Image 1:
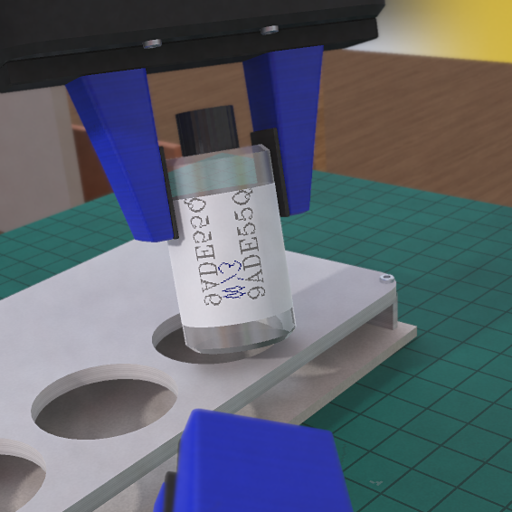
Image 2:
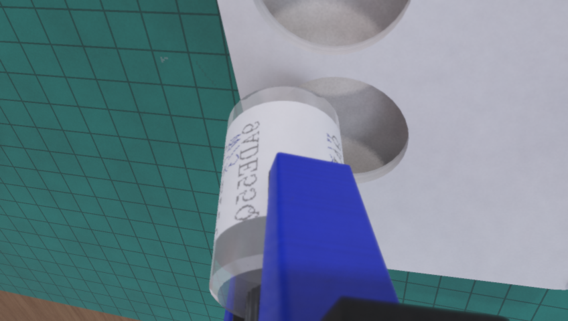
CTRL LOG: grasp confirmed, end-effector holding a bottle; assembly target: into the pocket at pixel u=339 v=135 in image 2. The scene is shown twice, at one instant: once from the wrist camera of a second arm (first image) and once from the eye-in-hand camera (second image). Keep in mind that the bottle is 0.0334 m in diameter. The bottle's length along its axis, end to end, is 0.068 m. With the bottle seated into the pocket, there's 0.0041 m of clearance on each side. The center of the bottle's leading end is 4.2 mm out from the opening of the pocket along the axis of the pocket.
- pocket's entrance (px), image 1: (217, 332)
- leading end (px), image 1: (241, 340)
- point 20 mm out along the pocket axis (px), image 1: (211, 274)
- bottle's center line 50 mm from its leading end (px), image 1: (214, 172)
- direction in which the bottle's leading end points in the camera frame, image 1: [0.16, 0.97, 0.21]
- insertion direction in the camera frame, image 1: [0.08, 0.88, 0.46]
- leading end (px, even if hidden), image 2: (283, 124)
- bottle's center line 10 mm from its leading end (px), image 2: (283, 148)
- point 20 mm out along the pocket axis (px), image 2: (327, 179)
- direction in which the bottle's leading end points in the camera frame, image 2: [0.00, -0.75, 0.66]
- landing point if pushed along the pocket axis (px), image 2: (286, 116)
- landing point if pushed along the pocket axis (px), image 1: (243, 353)

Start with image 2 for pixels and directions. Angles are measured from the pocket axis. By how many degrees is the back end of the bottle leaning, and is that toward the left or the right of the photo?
15.5°, toward the right.

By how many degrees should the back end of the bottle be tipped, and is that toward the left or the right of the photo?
15.5°, toward the left.

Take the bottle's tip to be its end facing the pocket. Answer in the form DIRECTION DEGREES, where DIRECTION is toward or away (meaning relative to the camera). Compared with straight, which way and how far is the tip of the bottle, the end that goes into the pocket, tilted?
toward 3.5

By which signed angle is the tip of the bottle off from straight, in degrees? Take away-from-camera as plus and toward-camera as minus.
-3.5°

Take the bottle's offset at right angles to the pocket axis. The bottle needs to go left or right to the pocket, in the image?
Right

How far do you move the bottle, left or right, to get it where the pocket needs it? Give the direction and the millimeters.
17 mm right

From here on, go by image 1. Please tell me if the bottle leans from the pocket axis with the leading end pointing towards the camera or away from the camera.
towards
